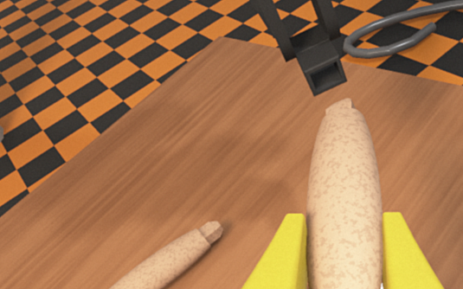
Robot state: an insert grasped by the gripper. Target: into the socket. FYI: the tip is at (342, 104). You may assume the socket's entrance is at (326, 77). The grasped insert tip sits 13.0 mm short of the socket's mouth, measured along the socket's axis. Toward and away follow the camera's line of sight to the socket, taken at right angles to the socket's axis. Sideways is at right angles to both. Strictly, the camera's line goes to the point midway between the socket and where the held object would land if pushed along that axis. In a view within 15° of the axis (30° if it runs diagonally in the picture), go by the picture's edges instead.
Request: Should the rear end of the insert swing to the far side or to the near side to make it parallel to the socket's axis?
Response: Far side
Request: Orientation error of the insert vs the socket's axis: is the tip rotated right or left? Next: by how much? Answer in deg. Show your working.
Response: Tip at (342, 104)
50 mm back along its center line: (344, 231)
If it were straight, that would be at (406, 224)
The difference has a component of 56.9 px left
At about 4.5 px/mm, that's 56.9 / 4.5 = 12.6 mm
Its rear end leans asin(12.6 / 50) = 15° that way, so its tip points right
=> Right, 15°
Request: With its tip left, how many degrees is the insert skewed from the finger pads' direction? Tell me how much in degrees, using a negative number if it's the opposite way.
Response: 1
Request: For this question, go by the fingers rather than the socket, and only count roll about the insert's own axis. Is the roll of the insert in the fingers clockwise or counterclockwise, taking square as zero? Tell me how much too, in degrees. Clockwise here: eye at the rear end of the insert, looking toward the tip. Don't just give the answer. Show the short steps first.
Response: Across its tip, its midline runs from (335, 107) to (348, 102)
Square in the fingers, that would run from (335, 105) to (349, 104)
So it's rolled about 23° counterclockwise
=> Counterclockwise, 23°
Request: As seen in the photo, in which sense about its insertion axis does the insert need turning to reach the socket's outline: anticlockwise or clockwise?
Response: clockwise
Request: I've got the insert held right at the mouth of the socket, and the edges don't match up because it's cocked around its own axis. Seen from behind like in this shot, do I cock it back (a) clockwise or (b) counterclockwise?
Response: a
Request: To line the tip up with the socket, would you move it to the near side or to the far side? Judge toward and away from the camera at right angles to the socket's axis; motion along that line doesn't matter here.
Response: Near side
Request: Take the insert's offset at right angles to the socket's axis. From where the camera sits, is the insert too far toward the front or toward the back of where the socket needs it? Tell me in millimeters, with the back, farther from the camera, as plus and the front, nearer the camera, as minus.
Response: +2.5 mm
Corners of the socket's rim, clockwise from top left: (309, 73), (336, 61), (342, 80), (316, 92)
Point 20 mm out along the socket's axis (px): (344, 112)
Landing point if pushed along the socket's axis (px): (330, 82)
